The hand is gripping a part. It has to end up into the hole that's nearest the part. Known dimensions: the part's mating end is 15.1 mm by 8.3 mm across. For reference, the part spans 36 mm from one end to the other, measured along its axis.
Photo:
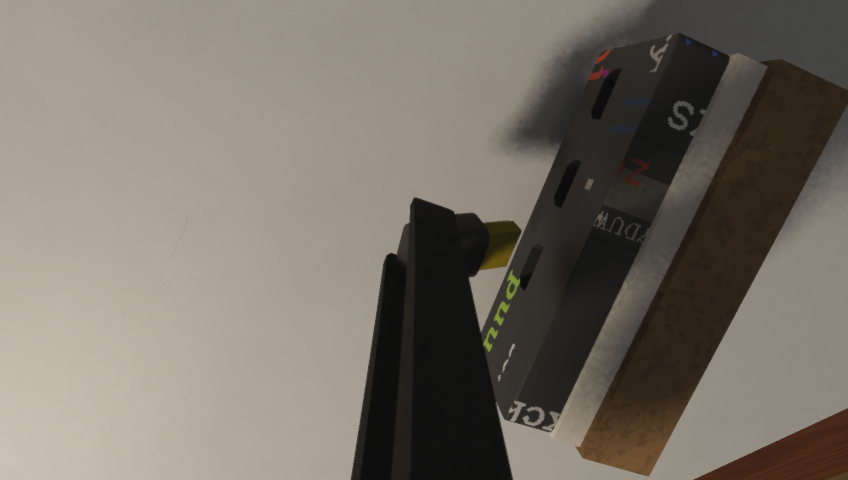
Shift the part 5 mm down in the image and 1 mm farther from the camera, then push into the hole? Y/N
No. Swing the part's rear end 21° up in the image and 20° farther from the camera, pivoting on its tip. Roll it 22° counterclockwise, as seen from its rear end. Then make that move, and slide it straight in.
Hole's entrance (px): (530, 265)
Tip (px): (507, 240)
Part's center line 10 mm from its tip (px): (482, 243)
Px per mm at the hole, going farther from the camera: 1.2
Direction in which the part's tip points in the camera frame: [0.89, -0.09, 0.45]
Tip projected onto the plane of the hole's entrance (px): (536, 251)
